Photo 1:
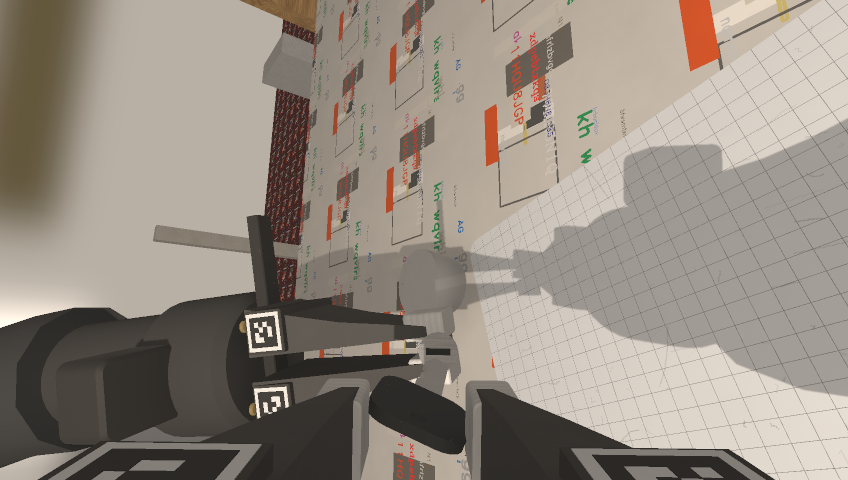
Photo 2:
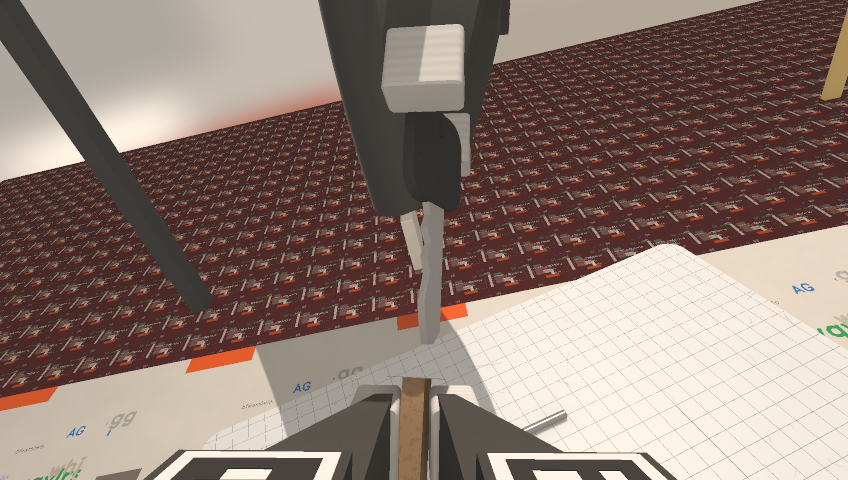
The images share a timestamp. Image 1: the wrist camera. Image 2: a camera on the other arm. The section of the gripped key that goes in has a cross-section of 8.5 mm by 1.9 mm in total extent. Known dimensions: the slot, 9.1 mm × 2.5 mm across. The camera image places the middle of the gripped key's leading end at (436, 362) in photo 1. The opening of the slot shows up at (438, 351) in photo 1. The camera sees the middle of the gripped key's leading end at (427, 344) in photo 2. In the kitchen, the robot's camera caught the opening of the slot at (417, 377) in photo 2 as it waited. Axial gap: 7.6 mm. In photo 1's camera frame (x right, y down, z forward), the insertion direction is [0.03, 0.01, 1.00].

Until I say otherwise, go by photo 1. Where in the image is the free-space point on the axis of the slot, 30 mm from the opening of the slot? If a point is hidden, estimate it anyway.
(438, 375)
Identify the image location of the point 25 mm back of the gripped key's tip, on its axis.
(429, 384)
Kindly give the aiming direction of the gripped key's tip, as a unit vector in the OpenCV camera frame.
[0.12, 0.01, 0.99]
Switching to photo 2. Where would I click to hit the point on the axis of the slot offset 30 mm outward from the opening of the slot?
(424, 252)
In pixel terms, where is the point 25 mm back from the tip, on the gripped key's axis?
(431, 239)
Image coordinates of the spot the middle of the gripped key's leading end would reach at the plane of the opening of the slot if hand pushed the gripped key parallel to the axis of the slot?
(425, 378)
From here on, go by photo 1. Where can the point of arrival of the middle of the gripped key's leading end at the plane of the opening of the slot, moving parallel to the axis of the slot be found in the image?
(436, 356)
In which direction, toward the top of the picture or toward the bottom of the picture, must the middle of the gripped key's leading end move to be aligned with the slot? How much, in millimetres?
1.9 mm up
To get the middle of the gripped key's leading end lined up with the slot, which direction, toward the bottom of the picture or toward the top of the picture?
Up
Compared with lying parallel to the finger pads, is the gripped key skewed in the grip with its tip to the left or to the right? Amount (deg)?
7 degrees right
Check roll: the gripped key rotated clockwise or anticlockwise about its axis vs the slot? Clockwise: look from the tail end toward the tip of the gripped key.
Clockwise
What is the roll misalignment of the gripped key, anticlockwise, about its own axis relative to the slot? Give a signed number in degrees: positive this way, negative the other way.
-22
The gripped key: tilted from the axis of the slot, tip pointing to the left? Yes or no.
No
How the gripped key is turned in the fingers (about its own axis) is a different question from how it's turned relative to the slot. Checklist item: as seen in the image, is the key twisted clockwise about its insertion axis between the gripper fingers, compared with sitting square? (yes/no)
Yes
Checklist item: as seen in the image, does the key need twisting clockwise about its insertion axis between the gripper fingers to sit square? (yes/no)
No
